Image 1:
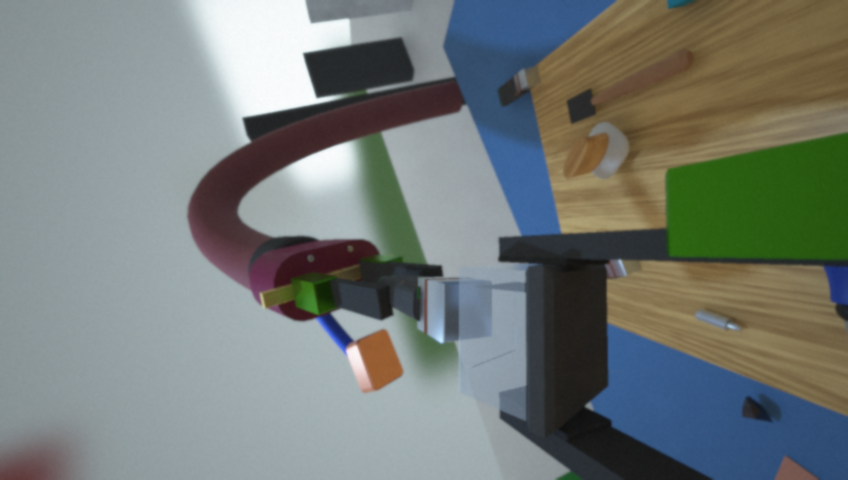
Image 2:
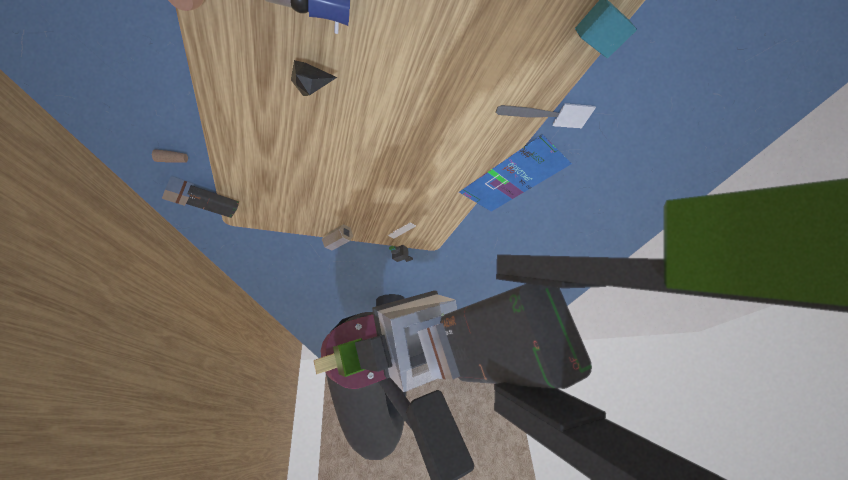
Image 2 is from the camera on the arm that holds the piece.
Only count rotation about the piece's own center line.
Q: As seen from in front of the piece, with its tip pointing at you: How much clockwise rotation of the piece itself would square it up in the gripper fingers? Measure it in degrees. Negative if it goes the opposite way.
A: -13.6
